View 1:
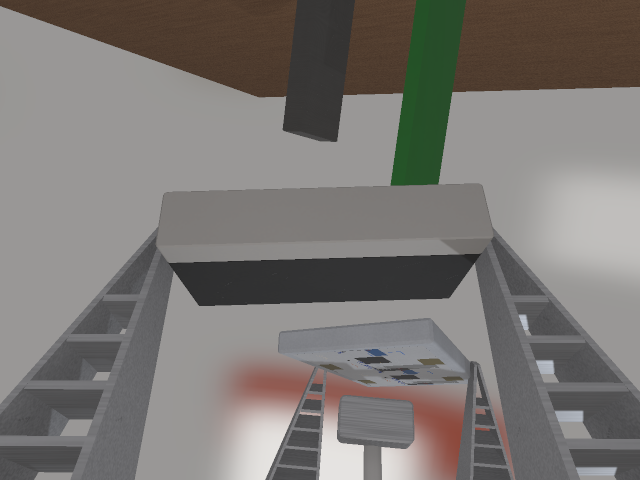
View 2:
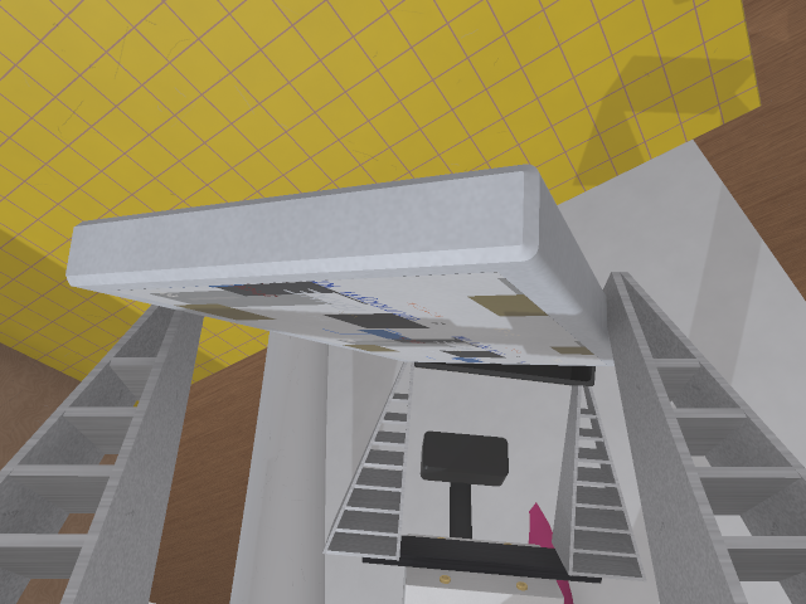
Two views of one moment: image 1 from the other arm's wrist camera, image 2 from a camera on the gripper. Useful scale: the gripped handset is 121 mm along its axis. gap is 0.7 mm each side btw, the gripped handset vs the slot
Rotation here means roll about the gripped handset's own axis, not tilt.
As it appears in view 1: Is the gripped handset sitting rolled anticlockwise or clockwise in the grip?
anticlockwise
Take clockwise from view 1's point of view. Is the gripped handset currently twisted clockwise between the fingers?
no
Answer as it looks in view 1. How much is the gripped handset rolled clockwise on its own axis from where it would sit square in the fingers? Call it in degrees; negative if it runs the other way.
-4
